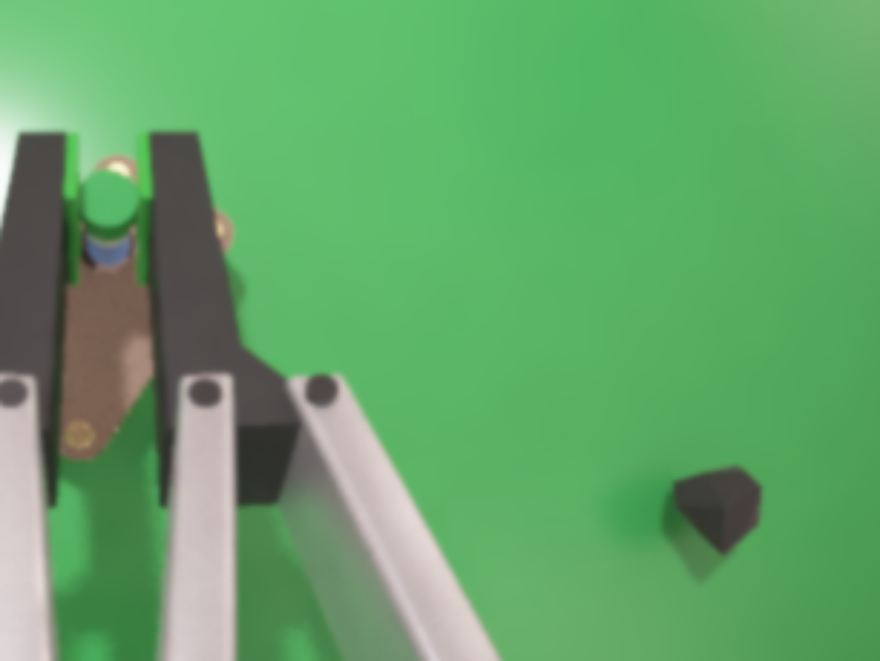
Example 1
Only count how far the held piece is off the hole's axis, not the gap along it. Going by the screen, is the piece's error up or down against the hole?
The error is down on the screen.

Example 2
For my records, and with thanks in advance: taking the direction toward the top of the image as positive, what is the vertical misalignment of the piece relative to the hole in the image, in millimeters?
-1 mm
